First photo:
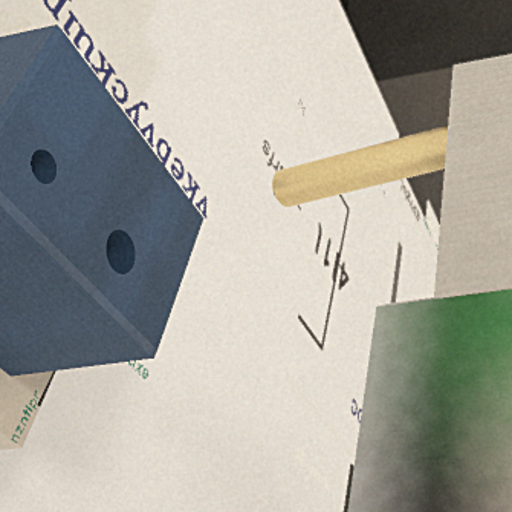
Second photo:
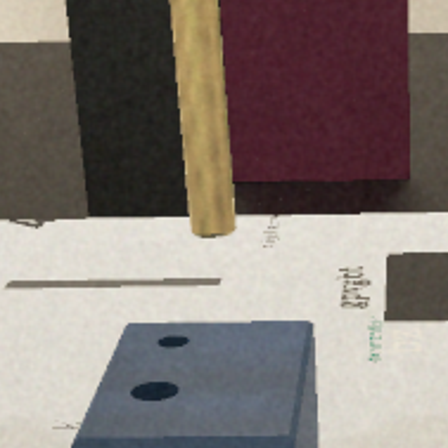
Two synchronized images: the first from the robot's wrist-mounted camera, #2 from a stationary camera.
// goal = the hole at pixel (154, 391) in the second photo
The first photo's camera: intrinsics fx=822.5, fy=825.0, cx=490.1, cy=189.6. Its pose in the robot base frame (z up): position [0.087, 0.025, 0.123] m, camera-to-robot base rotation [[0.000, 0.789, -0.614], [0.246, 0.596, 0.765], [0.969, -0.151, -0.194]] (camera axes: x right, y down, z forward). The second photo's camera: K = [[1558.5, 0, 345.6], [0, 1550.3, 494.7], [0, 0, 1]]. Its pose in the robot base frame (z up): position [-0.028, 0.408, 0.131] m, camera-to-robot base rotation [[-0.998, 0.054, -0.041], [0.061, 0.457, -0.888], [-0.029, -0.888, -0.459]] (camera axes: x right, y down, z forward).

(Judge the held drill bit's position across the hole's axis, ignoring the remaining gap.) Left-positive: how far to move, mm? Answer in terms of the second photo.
13 mm
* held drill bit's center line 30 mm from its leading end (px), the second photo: [198, 57]

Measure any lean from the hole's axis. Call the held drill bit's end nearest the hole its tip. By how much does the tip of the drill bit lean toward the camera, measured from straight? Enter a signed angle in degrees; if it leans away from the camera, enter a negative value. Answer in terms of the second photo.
8°

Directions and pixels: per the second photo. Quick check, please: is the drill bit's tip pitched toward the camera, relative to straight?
Yes
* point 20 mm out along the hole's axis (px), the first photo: [210, 237]
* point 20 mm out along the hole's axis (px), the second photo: [145, 289]
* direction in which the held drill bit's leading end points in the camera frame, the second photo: [0.06, 0.94, 0.33]

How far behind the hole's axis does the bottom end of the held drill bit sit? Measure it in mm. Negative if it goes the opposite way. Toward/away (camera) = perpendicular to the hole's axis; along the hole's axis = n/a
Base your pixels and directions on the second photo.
-5
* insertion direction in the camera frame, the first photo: [-0.97, 0.15, 0.19]
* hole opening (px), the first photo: [121, 251]
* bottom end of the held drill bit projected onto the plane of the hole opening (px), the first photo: [149, 211]
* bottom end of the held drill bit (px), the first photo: [281, 189]
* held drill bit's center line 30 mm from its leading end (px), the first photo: [410, 156]
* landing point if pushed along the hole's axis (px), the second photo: [225, 396]
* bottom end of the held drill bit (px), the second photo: [214, 234]
